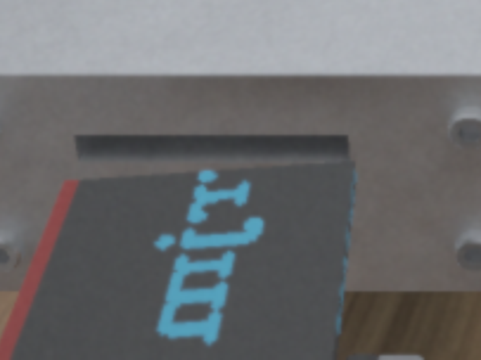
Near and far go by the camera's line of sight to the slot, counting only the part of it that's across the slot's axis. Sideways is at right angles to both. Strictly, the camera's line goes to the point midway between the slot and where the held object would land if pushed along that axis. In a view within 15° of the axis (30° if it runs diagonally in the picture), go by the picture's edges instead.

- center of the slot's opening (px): (212, 148)
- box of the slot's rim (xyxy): [73, 135, 350, 161]
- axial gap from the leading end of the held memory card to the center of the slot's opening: 0.73 cm
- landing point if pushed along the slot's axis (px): (235, 119)
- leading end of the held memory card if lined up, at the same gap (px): (188, 209)
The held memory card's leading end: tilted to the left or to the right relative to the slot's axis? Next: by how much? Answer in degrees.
5.2° left
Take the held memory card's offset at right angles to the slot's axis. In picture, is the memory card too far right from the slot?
Yes
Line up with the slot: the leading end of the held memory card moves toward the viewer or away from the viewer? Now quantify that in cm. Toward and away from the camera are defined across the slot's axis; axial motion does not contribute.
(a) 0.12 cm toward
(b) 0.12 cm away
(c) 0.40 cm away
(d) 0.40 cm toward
c
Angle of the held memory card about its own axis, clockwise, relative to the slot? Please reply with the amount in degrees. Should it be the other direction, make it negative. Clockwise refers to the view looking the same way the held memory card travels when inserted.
0.0
